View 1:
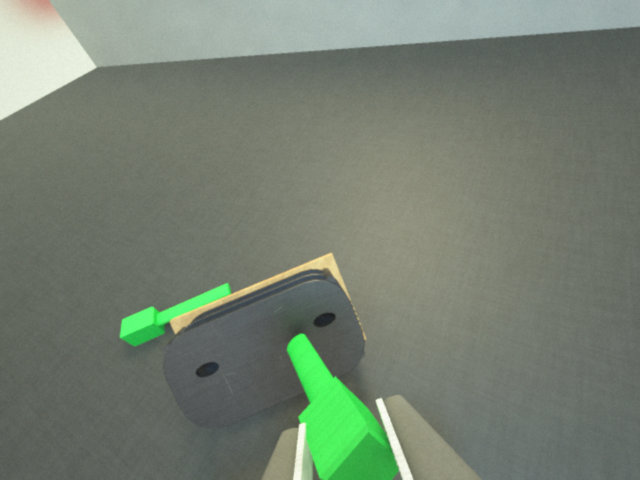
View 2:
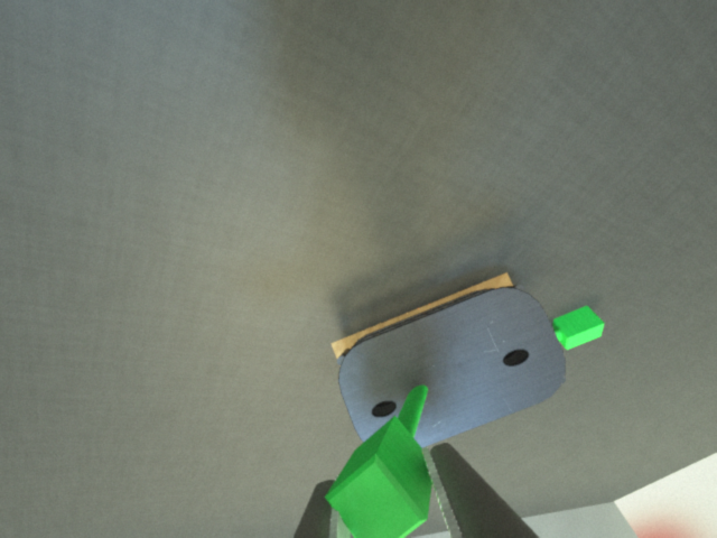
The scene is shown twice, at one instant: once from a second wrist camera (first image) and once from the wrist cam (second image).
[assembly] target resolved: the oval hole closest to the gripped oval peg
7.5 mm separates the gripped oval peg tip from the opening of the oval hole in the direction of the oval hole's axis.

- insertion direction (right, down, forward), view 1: [-0.08, -0.08, 0.99]
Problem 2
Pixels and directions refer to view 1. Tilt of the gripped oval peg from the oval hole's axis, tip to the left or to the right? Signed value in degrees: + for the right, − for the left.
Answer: -11
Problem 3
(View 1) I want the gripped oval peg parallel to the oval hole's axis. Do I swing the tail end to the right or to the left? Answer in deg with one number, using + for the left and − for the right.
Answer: 11
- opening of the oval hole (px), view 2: [383, 409]
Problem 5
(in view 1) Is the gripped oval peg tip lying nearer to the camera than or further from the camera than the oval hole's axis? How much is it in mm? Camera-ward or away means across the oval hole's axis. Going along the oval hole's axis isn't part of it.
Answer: further, 6.8 mm
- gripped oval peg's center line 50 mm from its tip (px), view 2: [399, 441]
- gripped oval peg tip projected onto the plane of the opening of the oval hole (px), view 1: [296, 337]
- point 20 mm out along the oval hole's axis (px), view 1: [328, 334]
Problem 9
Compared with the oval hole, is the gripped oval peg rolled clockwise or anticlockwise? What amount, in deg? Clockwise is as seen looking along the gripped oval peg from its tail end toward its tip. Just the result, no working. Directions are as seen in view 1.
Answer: anticlockwise, 21 degrees
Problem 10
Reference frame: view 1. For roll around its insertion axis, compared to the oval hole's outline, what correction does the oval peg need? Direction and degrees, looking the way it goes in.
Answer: Clockwise 21°
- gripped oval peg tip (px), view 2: [417, 394]
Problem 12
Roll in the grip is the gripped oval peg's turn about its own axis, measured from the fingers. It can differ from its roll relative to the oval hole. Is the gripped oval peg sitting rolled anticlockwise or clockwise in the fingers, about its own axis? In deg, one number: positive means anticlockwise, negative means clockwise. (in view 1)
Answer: 25
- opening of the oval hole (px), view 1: [324, 319]
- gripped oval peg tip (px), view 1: [296, 343]
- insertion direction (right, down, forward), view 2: [0.08, 0.08, 0.99]
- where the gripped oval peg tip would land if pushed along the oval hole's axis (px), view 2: [415, 390]
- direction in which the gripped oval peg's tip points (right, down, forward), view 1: [-0.27, -0.05, 0.96]
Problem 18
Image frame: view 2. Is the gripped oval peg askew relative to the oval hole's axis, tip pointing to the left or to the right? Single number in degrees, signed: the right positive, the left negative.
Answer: 11
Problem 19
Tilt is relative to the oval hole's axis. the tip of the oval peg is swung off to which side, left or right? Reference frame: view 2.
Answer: right
